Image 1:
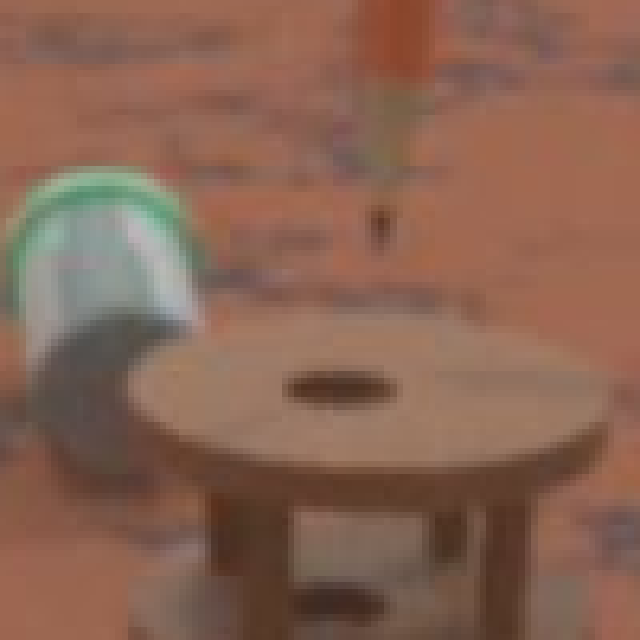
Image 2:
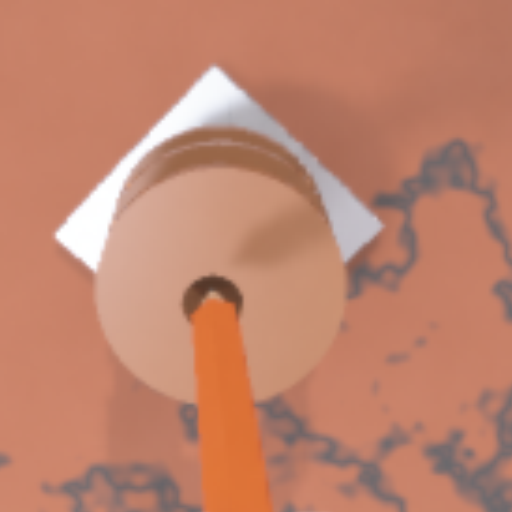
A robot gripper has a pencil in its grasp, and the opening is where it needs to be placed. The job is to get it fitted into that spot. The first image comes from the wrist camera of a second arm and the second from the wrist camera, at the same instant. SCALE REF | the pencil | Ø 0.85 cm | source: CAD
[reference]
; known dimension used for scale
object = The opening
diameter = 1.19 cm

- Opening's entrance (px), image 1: x=339, y=388
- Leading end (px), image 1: x=379, y=252
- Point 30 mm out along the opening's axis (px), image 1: x=348, y=94
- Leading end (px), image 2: x=212, y=291
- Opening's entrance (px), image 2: x=212, y=304
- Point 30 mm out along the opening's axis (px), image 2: x=213, y=357
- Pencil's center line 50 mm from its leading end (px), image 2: x=223, y=382
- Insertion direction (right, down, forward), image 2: [-0.01, -0.49, 0.87]
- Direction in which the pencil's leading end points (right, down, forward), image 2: [-0.04, -0.46, 0.89]
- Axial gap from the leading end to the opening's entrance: 12.7 mm
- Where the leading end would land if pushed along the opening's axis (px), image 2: x=212, y=272
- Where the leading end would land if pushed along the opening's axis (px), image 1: x=375, y=372
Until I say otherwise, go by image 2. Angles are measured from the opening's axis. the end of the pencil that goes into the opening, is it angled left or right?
left
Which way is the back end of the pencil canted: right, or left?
It's canted right.
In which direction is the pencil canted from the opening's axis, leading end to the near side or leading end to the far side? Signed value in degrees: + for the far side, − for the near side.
2
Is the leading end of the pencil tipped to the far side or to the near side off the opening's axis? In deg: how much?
Far side, 2°
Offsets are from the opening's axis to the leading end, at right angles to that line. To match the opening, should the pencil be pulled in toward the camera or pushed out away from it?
Pushed out
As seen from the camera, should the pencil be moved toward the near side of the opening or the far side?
far
